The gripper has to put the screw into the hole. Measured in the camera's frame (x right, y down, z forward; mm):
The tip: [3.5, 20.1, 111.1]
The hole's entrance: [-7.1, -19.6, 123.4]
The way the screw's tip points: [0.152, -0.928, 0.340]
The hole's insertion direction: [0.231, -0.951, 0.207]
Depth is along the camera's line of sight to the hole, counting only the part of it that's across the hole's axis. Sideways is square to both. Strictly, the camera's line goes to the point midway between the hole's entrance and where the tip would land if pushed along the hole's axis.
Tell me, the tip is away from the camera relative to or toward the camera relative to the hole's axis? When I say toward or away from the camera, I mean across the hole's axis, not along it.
toward
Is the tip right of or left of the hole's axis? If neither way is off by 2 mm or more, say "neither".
right
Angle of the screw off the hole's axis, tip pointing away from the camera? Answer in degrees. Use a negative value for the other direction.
8
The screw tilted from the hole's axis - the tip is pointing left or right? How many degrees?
4 degrees left
